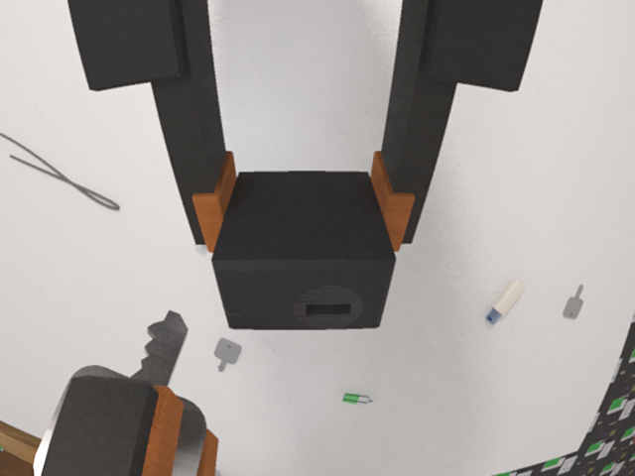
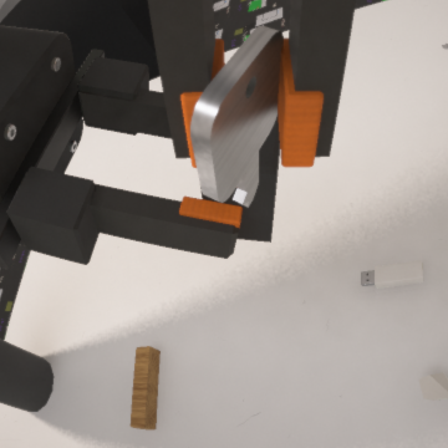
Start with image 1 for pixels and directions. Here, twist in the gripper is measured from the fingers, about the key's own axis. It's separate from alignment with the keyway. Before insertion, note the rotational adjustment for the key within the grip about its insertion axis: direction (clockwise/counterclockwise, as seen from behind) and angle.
Counterclockwise, 27.2°

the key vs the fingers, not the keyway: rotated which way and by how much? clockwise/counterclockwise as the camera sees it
clockwise, 27.2°

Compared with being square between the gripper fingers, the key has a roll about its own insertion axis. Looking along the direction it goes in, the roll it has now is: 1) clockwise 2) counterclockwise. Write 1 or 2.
1

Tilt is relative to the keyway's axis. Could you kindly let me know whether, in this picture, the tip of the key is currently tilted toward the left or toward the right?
The tip is tilted toward the right.

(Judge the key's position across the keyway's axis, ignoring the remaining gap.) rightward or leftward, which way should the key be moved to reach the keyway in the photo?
rightward

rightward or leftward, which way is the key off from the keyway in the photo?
leftward

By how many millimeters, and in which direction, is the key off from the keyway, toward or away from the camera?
8.9 mm away from the camera

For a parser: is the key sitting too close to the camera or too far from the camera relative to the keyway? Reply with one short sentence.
It is too far from the camera.

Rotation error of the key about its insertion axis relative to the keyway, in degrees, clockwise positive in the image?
+20.3

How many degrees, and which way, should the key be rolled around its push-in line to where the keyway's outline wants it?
20.3° counterclockwise.
